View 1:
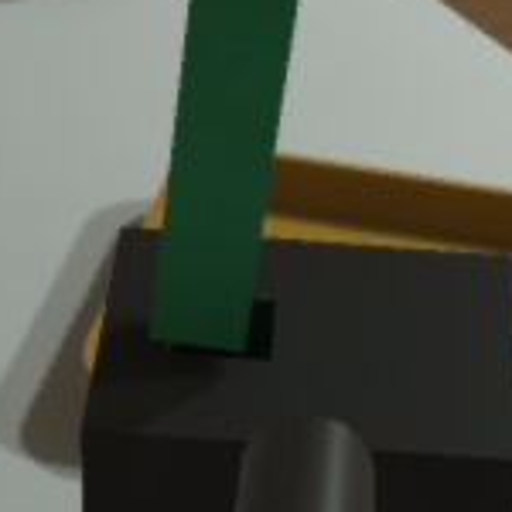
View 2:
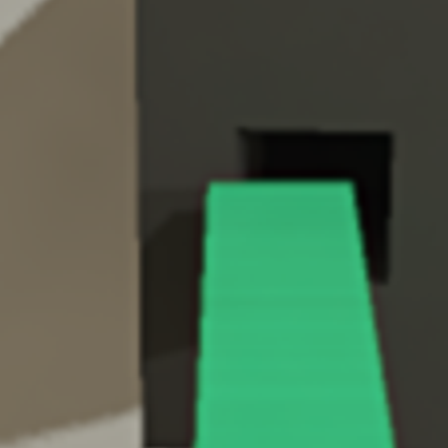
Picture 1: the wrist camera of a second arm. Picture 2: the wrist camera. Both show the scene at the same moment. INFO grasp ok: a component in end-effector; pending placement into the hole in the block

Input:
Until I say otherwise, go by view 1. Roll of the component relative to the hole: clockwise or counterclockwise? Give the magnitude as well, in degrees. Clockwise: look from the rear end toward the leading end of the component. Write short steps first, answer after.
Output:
Across its leading end, its midline runs from (152, 312) to (245, 325)
Matched to the hole, that would run from (152, 312) to (245, 325)
So it's rolled about 0°
=> 0 degrees
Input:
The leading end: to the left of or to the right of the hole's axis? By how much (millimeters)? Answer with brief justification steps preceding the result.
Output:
Leading end at (199, 319), hole at (221, 326)
Gap along the axis ≈ 3.8 mm
Pushed straight in, it lands at (198, 339)
Its miss has a component of 22.0 px left
Scale that way ≈ 6.41 px/mm
Offset = 22.0 / 6.41 = 3.4 mm
=> 3.4 mm left
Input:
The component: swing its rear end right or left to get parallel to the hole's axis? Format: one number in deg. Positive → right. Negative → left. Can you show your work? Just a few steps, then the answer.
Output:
Leading end at (199, 319)
50 mm back along its center line: (239, 26)
If it were straight, that would be at (207, 22)
The difference has a component of 32.4 px right
At about 7.25 px/mm, that's 32.4 / 7.25 = 4.5 mm
Its rear end leans asin(4.5 / 50) = 5° that way, so its leading end points left
=> -5
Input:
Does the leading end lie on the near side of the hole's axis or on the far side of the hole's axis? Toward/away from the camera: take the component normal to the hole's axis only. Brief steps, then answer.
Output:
View 1: leading end at (199, 319), hole at (221, 326)
View 2: leading end at (279, 252), hole at (313, 207)
Let g be the gap along the axis, d the offset away from view 1's camera, and s the offset to the right in view 1
s ≈ -3.4 mm
In view 1 it looks 1.0 mm out along the axis: 0.82 g + 0.58 d = 1.0
In view 2 it looks 5.2 mm out along the axis: 0.28 g - 0.93 d - 0.23 s = 5.2
Solving: g = 3.8 mm, d = -3.6 mm
=> Near side
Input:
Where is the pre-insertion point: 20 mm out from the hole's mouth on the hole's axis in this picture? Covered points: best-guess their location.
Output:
(225, 218)
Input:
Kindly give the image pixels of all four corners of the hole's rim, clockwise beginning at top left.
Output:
(173, 293), (275, 300), (271, 361), (164, 353)
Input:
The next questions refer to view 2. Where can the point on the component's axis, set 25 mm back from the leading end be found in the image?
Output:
(283, 330)
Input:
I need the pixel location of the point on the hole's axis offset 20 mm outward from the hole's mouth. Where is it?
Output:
(300, 264)
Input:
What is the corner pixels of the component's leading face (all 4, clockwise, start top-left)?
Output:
(209, 184), (350, 184), (347, 318), (210, 318)
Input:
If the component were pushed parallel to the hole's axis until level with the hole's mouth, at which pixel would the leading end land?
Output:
(282, 241)
